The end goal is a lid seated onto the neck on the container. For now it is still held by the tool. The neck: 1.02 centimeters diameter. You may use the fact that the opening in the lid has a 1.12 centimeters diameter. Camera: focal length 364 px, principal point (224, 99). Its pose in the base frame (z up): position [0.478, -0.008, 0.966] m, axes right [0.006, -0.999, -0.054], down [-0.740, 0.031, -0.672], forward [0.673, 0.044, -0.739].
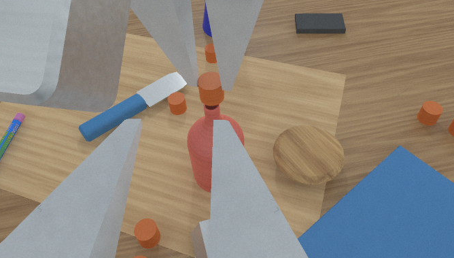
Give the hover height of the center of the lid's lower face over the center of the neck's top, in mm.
5.9 mm
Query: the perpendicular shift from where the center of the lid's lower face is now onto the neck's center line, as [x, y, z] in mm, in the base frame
[-1.2, 1.0, 0.0]
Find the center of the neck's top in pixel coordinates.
(211, 104)
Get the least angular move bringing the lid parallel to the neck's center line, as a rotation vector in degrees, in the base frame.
[0, 0, 0]
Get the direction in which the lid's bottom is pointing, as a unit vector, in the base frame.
[0.00, 0.00, -1.00]
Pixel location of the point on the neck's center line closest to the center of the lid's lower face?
(210, 98)
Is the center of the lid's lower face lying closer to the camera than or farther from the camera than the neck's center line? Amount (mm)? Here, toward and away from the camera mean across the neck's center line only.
Farther, 1.1 mm
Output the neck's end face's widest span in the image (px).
16 px
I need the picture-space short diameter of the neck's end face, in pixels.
12 px
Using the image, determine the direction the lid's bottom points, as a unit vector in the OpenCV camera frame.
[0.05, 0.67, 0.74]
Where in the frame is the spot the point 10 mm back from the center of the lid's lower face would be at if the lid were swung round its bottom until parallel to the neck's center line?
(210, 85)
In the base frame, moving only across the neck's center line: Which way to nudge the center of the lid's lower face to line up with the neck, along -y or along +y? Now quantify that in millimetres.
+y, 1.0 mm
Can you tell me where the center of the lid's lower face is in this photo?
(212, 96)
